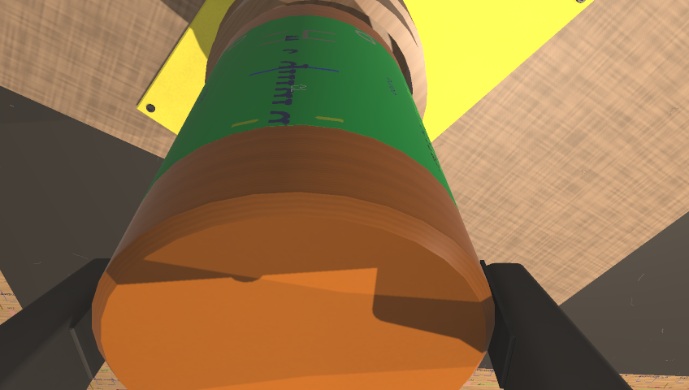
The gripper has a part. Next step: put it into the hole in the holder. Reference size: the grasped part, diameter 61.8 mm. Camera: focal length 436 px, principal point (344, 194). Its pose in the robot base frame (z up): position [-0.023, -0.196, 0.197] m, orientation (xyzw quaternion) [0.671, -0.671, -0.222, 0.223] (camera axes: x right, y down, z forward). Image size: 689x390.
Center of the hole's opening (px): (316, 101)
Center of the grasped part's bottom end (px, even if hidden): (310, 102)
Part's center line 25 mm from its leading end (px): (308, 139)
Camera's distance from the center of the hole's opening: 15.7 cm
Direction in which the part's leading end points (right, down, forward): [-0.05, -0.59, 0.80]
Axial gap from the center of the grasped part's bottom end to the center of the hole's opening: 8.5 mm
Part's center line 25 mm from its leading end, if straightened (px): (304, 139)
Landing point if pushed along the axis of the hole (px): (311, 91)
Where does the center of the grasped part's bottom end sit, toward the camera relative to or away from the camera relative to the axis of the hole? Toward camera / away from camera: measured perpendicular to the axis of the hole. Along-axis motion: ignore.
Toward
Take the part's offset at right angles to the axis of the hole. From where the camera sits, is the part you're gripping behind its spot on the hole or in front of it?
In front
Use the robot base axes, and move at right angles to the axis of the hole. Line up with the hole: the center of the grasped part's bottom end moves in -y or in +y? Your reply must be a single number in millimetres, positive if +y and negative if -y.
-1.6
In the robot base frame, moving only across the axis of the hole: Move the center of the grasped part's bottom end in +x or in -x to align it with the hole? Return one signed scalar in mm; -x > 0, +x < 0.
+3.8
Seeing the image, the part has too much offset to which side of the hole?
The left
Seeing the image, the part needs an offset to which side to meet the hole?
The right
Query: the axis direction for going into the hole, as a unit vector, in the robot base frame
[0.00, 0.00, -1.00]
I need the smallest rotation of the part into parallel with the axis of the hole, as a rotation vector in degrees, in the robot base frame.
[-2, 0, 0]
